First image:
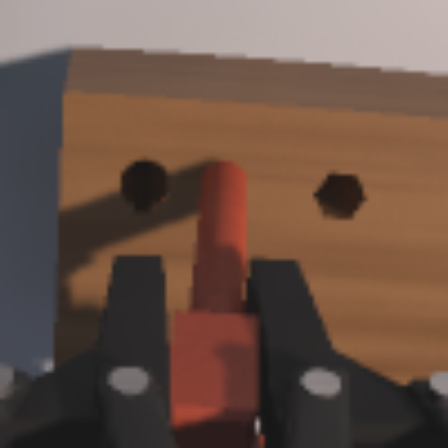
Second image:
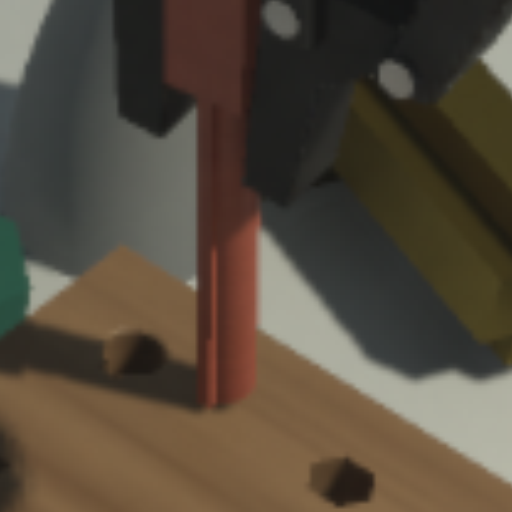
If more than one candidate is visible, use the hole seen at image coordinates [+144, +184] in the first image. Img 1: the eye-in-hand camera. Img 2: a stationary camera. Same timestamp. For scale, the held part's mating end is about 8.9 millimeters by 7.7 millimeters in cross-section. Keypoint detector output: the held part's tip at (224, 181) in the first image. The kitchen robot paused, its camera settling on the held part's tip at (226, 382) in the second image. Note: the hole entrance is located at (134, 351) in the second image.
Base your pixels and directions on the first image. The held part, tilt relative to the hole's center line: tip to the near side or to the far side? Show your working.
Tip at (224, 181)
50 mm back along its center line: (214, 349)
If it were straight, that would be at (260, 308)
The difference has a component of 35.5 px to the far side
At about 6.9 px/mm, that's 35.5 / 6.9 = 5.1 mm
Its rear end leans asin(5.1 / 50) = 6° that way, so its tip points to the near side
Final answer: Near side
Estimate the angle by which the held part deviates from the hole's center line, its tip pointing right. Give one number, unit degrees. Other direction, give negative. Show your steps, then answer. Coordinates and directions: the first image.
Tip at (224, 181)
50 mm back along its center line: (214, 349)
If it were straight, that would be at (260, 308)
The difference has a component of 51.9 px left
At about 7.73 px/mm, that's 51.9 / 7.73 = 6.7 mm
Its rear end leans asin(6.7 / 50) = 8° that way, so its tip points right
Final answer: 8
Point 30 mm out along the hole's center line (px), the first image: (149, 251)
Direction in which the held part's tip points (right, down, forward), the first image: [0.13, -0.54, 0.83]
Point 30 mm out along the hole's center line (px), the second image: (170, 167)
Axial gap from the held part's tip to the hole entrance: 2.0 mm
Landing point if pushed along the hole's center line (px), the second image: (223, 393)
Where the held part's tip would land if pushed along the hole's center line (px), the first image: (223, 177)
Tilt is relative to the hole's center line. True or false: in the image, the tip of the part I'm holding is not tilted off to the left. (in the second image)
True
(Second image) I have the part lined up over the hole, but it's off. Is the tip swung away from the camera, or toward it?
Away from the camera.
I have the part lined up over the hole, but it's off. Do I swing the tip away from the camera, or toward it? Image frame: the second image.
Toward the camera.
